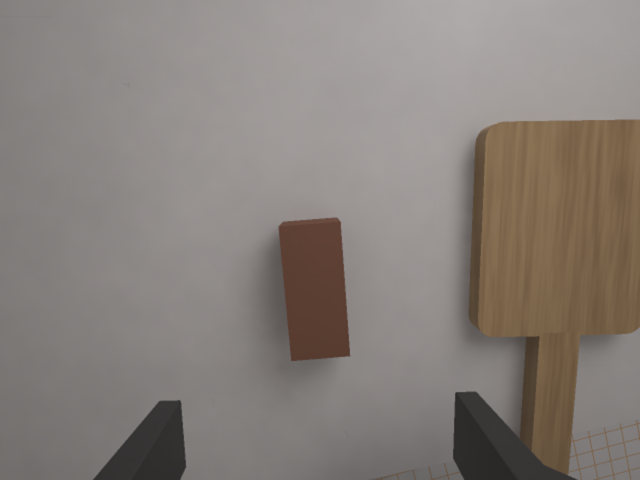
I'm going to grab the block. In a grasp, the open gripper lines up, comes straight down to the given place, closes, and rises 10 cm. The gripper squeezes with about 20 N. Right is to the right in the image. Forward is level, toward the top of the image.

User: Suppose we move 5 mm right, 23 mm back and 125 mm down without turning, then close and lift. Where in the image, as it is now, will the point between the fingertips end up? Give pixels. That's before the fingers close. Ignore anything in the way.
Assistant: (324, 336)

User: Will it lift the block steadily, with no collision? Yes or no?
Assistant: Yes

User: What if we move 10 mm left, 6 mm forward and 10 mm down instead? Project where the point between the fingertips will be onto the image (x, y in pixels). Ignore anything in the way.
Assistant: (288, 394)

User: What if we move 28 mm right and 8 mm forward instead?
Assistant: (413, 405)

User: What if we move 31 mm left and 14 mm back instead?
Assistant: (219, 472)

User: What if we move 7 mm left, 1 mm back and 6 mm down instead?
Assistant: (298, 419)
